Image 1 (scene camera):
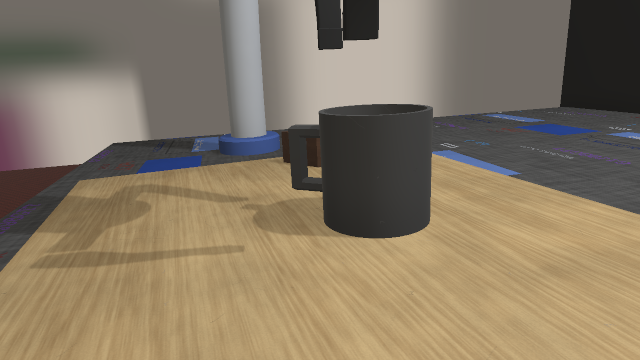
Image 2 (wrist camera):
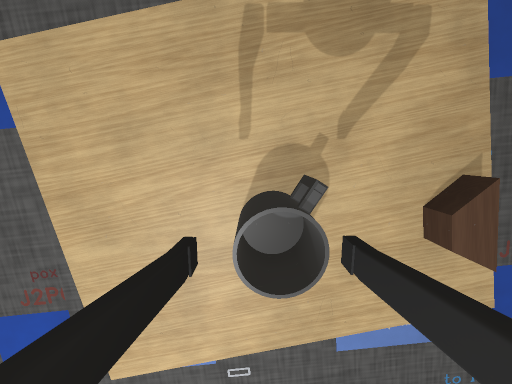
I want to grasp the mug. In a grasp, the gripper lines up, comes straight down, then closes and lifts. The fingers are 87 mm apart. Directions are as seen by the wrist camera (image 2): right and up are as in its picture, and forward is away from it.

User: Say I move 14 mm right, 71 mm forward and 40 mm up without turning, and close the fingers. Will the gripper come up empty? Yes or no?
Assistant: No

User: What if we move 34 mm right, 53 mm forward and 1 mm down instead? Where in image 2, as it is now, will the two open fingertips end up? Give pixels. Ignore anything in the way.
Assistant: (254, 235) and (357, 234)

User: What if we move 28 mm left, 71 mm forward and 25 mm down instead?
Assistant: (187, 257) and (282, 256)
